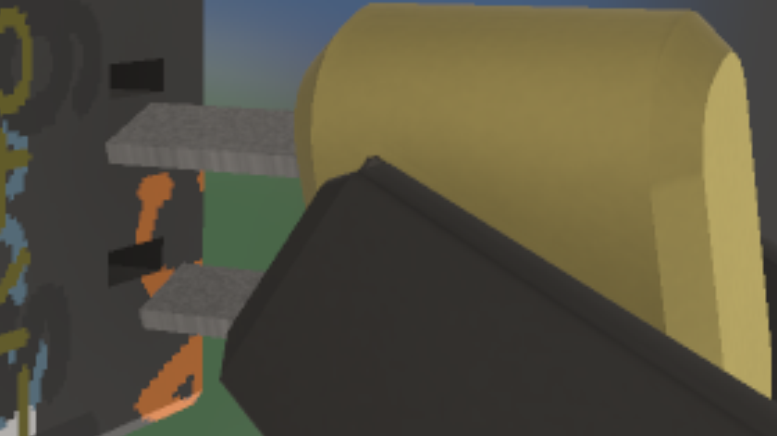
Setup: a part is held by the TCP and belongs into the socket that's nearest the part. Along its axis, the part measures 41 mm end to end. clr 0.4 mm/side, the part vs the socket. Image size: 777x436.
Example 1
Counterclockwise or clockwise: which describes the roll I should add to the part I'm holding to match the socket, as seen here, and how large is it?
Clockwise, 21°.
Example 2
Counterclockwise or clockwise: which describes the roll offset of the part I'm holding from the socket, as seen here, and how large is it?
Counterclockwise, 21°.
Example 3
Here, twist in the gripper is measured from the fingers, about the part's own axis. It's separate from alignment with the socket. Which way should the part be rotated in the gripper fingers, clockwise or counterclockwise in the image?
Clockwise
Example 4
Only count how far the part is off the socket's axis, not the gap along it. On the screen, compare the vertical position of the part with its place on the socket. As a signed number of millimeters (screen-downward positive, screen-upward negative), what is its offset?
+3.0 mm
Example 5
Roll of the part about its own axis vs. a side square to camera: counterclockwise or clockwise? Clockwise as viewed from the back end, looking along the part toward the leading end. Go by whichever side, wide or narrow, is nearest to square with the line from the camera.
counterclockwise
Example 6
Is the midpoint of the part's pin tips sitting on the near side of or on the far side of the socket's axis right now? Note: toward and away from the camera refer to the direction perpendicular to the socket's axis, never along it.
far side
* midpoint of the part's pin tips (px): (143, 214)
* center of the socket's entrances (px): (137, 169)
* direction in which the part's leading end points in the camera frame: [-0.88, 0.01, 0.48]
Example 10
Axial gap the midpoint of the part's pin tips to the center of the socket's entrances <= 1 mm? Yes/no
yes
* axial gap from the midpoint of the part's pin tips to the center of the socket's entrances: 0.3 mm
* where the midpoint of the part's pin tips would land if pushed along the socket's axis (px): (138, 214)
